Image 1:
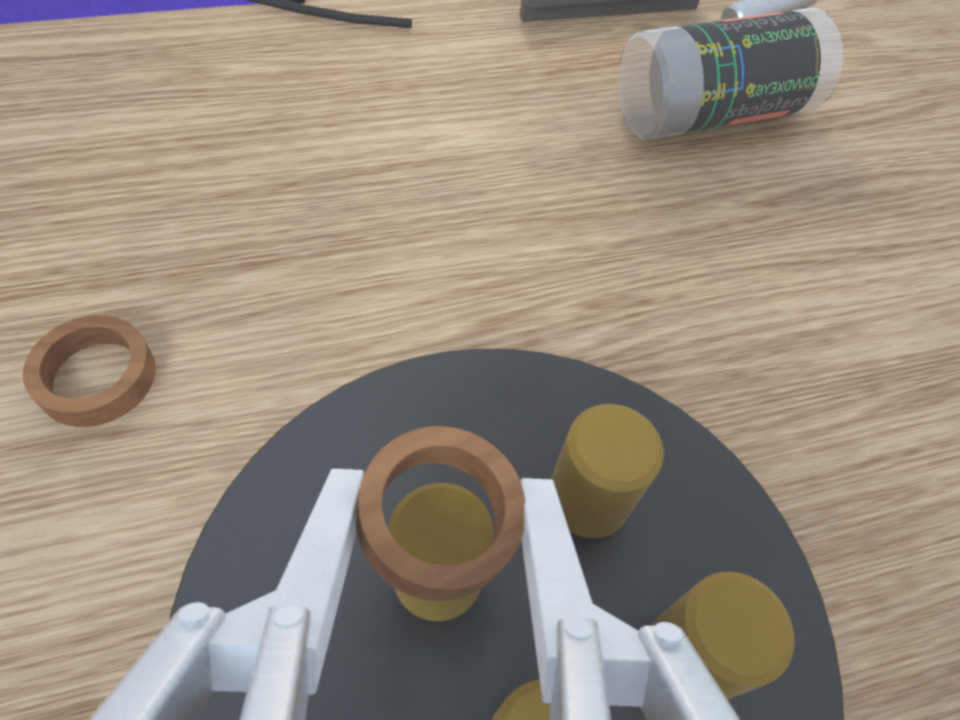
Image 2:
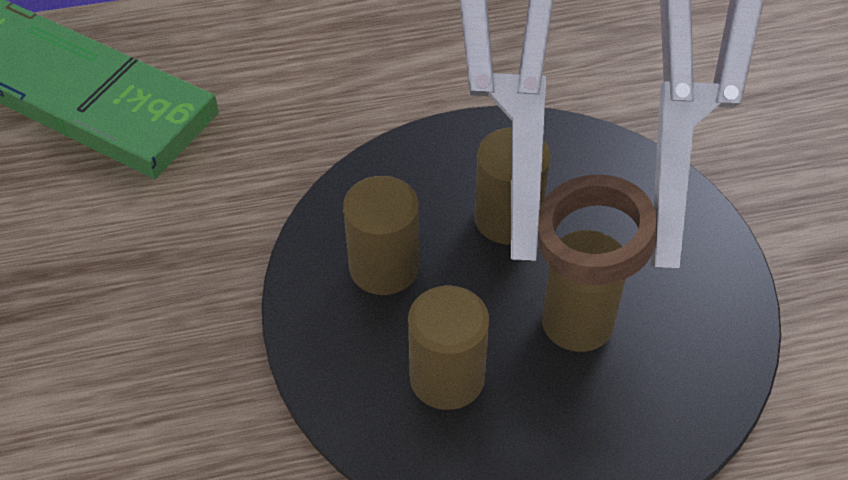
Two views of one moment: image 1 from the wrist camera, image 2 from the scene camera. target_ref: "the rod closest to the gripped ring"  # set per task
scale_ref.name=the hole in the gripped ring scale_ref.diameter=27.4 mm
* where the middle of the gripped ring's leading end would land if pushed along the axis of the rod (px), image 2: (593, 255)
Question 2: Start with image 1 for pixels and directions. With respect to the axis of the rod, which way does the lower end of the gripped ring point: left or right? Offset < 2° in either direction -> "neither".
left
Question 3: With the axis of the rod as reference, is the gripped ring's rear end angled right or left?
right
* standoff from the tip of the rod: 9.4 mm
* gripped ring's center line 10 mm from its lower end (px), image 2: (596, 219)
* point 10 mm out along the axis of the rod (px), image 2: (593, 239)
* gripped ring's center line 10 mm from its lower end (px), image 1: (444, 503)
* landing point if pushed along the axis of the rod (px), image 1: (436, 532)
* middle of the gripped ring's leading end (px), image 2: (596, 238)
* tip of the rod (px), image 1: (441, 529)
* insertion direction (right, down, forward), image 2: [0.00, 0.60, 0.80]
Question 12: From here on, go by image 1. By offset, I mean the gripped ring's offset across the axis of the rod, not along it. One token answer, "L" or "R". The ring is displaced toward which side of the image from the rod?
L
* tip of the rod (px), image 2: (590, 257)
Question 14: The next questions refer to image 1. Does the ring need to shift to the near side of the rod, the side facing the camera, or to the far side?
far
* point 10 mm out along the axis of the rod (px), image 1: (442, 514)
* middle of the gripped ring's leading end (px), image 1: (437, 518)
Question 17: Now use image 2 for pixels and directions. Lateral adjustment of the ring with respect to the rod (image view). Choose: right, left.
Left
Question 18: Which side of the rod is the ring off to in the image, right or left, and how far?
Right, 1.0 mm
